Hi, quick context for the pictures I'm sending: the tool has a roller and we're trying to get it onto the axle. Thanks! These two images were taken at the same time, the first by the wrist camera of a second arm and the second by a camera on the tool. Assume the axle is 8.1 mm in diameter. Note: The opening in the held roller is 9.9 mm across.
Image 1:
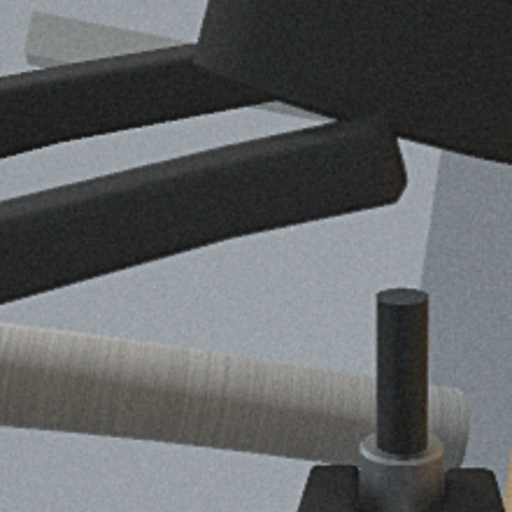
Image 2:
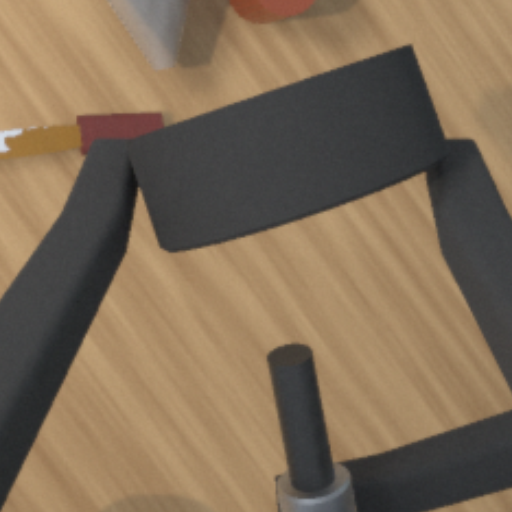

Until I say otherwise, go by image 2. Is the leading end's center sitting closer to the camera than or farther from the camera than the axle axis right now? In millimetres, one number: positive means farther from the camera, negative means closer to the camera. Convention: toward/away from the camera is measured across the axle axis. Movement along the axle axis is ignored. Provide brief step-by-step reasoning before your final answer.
Image 2: leading end at [305, 202], axle at [289, 354]
Image 1: leading end at [369, 115], axle at [402, 296]
Let g be the gap along the axis, d the offset away from image 2's camera, and s the offset to the right in image 2
s ≈ 7.3 mm
In image 2 it looks 23.5 mm out along the axis: 0.89 g + 0.45 d - 0.01 s = 23.5
In image 1 it looks -4.6 mm across the axis (right is positive): 0.99 d - 0.17 s = -4.6
Solving: g = 28.2 mm, d = -3.4 mm
Answer: -3.4

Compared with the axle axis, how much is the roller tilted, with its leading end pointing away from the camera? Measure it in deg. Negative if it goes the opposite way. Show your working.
If it were straight, the roller would be seen about 70° from end-on
It's seen about 85° from end-on
Its rear end leans 85 - 70 = 15° farther from the camera, so its leading end points closer to the camera
Answer: -15

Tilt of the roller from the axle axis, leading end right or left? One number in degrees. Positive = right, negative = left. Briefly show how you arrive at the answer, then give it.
Leading end at [305, 202]
10 mm back along its center line: [285, 145]
If it were straight, that would be at [295, 145]
The difference has a component of 9.1 px left
At about 6.06 px/mm, that's 9.1 / 6.06 = 1.5 mm
Its rear end leans asin(1.5 / 10) = 9° that way, so its leading end points right
Answer: 9
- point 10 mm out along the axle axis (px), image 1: [402, 231]
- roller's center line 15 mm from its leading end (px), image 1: [401, 7]
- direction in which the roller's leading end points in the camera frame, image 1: [-0.27, 0.94, 0.23]
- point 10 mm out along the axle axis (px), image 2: [279, 301]
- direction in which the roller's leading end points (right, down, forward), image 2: [0.32, 0.94, -0.08]
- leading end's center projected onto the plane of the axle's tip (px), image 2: [333, 356]
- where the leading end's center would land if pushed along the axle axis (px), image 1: [370, 310]
